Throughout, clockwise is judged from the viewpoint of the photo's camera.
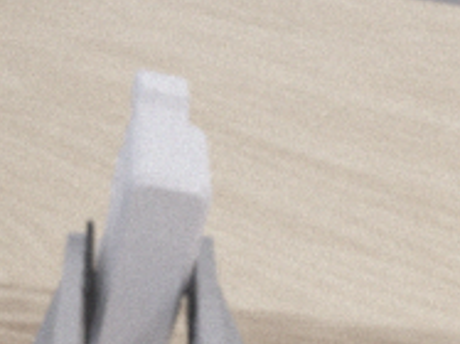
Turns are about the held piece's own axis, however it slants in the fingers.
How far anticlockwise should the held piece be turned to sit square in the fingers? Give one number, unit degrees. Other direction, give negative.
11
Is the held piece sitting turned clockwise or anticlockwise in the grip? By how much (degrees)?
Clockwise, 11°
